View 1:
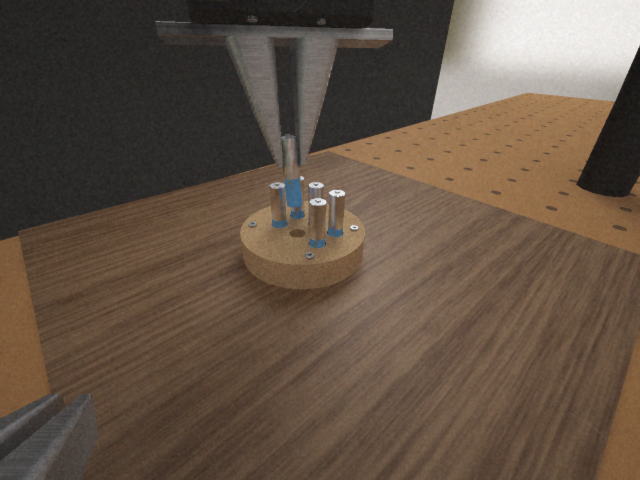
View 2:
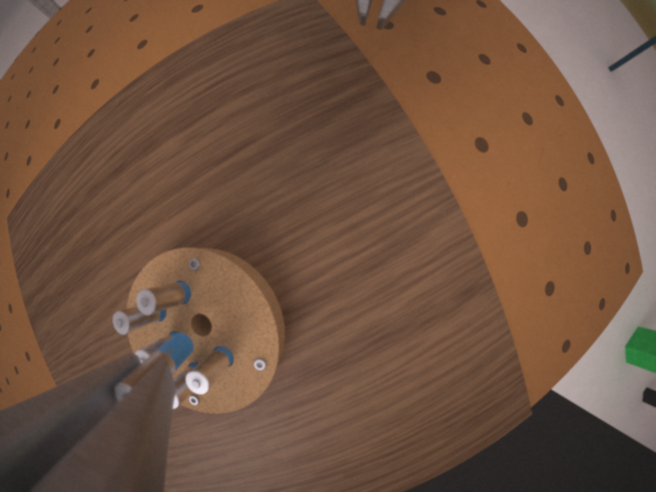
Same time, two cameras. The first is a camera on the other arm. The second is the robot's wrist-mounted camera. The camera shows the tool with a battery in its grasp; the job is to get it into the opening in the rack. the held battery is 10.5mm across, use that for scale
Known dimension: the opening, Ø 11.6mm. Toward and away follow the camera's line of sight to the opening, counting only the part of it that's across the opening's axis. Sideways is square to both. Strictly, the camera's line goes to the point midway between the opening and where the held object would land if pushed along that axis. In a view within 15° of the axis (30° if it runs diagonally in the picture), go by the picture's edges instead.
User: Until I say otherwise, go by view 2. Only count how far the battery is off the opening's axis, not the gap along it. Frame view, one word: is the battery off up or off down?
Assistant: down
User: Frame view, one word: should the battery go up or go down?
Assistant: up
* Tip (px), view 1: x=295, y=204
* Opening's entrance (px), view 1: x=297, y=233
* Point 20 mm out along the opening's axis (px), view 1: x=296, y=207
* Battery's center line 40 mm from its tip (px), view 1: x=288, y=143
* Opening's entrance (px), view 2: x=201, y=325
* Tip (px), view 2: x=183, y=343
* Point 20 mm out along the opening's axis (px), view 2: x=181, y=336
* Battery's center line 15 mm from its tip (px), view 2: x=167, y=359
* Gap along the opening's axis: 20.6 mm
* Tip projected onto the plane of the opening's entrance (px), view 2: x=202, y=331
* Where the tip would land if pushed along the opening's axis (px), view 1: x=295, y=231
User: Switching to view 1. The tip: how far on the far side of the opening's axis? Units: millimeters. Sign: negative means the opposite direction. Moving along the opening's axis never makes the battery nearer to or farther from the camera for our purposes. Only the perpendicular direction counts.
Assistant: +2.9
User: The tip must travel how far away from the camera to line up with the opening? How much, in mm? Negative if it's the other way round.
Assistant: -2.9
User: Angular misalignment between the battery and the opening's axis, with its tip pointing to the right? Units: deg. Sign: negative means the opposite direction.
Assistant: +4
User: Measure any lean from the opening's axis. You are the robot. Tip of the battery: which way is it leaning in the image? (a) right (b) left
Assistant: a
